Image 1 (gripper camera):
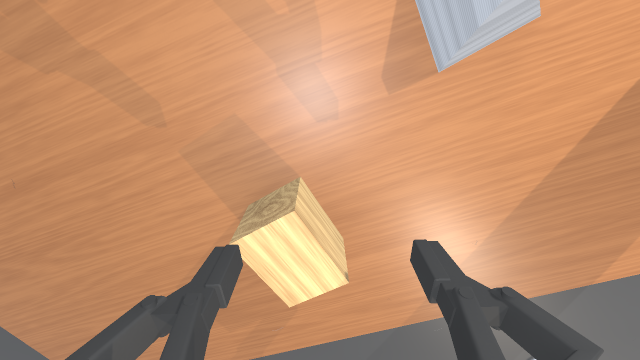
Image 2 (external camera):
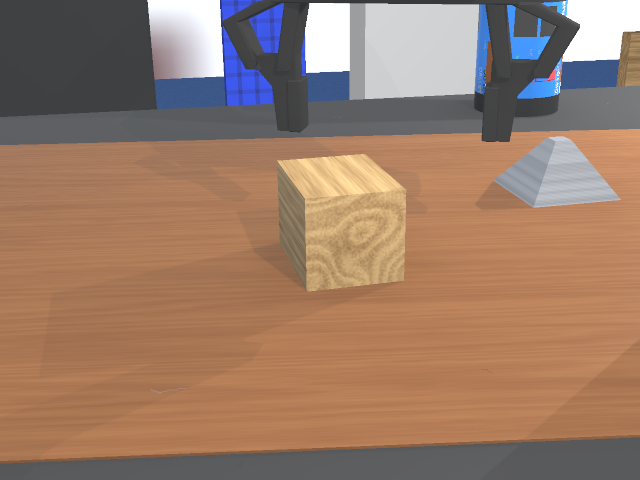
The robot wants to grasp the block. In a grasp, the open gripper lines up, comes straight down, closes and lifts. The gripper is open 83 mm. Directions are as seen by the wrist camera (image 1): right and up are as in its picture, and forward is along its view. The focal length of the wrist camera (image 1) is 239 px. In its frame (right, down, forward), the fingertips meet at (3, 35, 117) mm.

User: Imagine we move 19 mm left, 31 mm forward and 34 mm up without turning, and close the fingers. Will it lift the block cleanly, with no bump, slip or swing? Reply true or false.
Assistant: false
